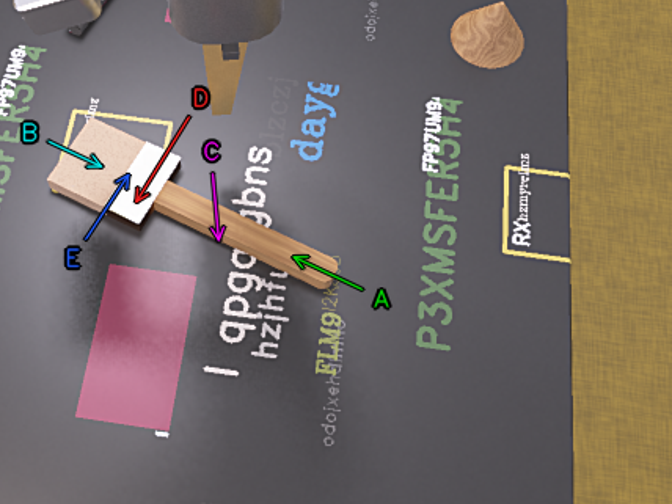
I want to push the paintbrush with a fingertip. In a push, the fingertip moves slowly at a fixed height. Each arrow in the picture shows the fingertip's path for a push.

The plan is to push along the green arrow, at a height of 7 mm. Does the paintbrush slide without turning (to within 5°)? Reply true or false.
true
